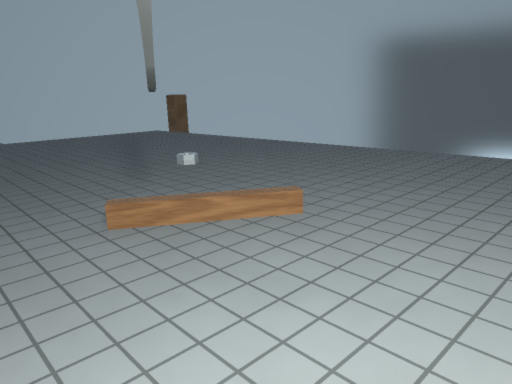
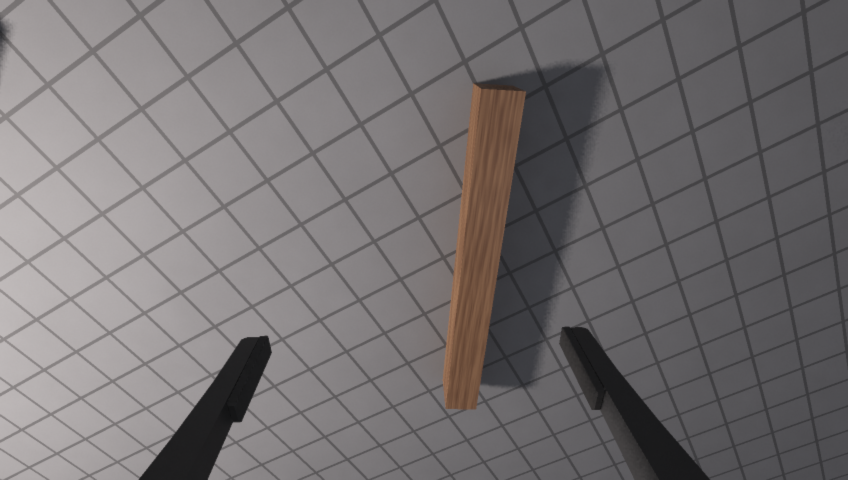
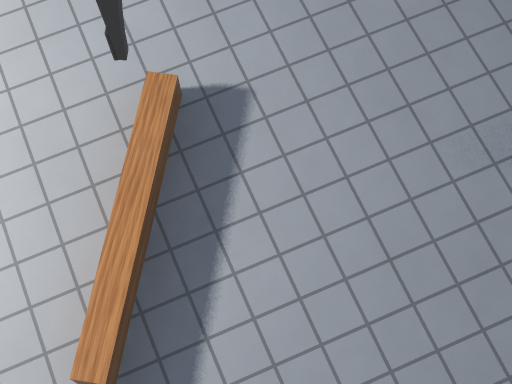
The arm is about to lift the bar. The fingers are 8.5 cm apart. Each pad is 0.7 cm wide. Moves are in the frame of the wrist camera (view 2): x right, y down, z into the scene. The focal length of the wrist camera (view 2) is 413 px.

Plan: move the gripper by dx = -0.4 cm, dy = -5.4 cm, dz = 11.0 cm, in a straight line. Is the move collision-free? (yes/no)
no

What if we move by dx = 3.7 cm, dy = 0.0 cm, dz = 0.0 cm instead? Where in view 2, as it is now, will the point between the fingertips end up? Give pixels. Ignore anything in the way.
(541, 339)

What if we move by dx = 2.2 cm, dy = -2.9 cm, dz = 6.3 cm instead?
(469, 239)

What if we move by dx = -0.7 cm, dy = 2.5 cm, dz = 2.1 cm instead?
(397, 397)

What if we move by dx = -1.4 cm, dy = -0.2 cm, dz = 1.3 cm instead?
(372, 324)

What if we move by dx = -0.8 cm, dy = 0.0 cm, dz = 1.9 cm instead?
(394, 325)

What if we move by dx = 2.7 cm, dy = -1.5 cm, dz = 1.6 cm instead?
(498, 282)
